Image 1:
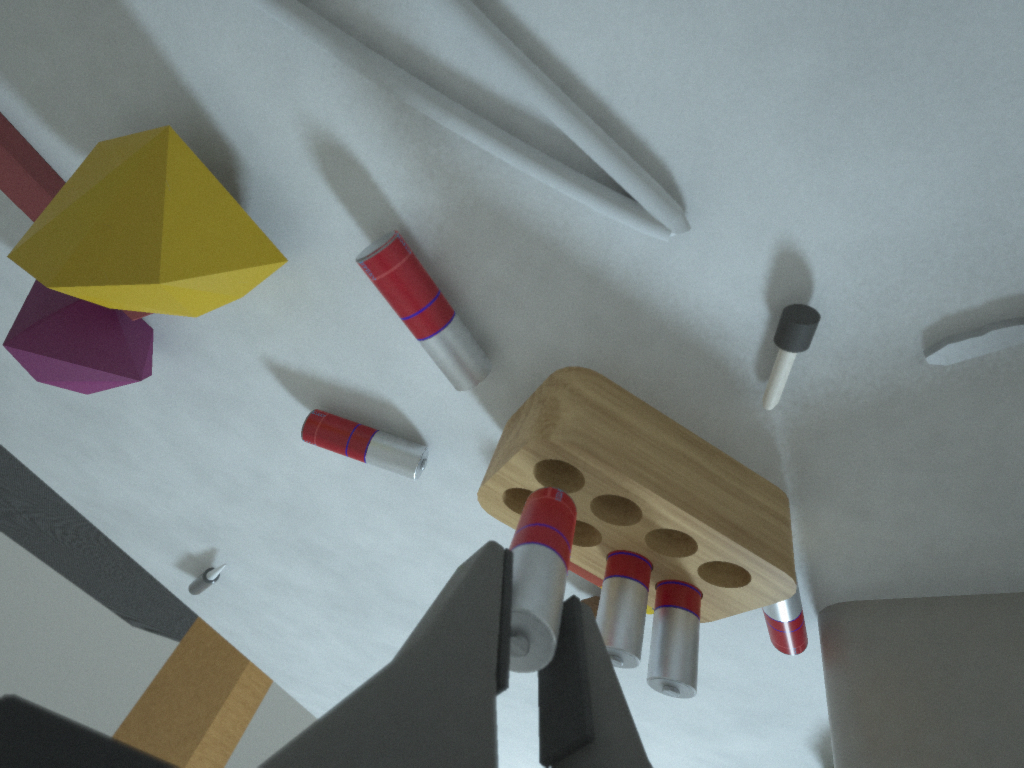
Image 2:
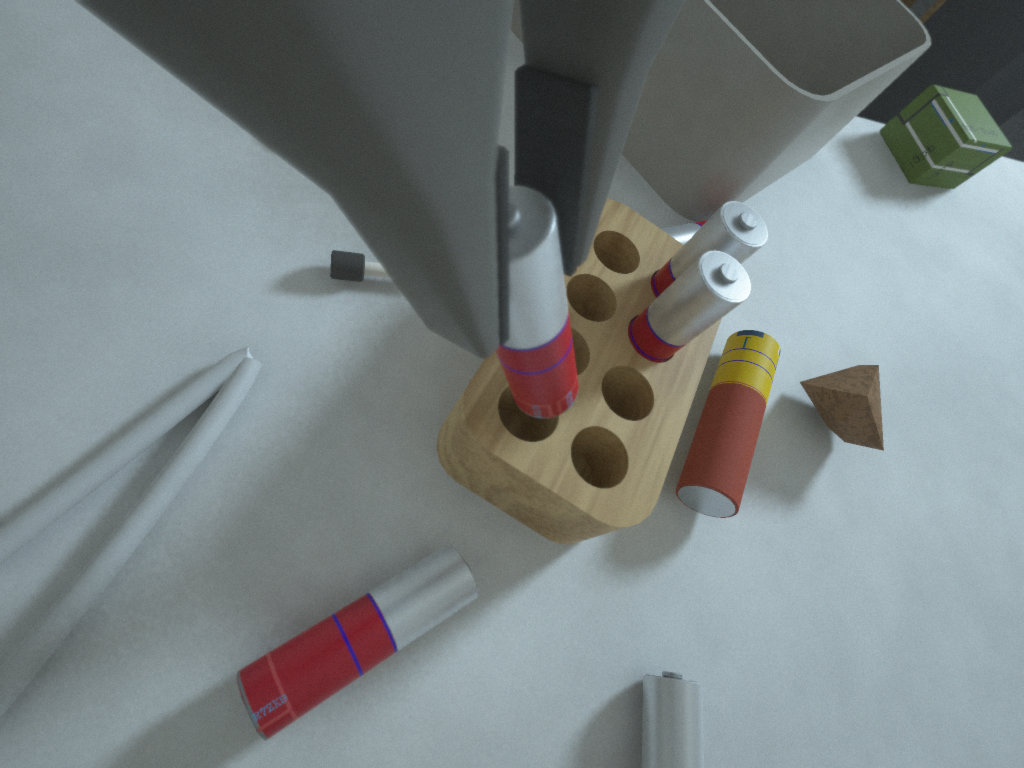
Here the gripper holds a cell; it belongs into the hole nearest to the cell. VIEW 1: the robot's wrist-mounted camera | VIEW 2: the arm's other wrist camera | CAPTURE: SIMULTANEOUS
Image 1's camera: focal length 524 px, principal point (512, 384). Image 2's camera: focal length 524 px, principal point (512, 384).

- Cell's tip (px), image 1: (550, 510)
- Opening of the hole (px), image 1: (558, 476)
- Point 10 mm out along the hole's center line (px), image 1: (550, 505)
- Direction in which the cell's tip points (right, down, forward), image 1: [0.19, -0.25, 0.95]
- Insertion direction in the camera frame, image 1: [0.29, -0.67, 0.69]
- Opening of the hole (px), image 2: (529, 410)
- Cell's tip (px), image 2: (545, 389)
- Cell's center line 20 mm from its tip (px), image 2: (532, 340)
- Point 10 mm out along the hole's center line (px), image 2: (544, 394)
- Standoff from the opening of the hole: 11.8 mm
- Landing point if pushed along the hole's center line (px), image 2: (526, 408)
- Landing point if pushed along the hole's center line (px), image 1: (560, 476)
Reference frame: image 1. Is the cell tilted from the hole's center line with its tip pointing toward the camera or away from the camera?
Away
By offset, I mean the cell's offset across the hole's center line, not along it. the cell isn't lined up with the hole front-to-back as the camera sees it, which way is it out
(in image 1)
forward, toward the camera
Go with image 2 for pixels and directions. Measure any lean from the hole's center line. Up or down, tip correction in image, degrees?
Up 3°
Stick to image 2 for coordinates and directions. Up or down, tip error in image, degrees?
Down 3°
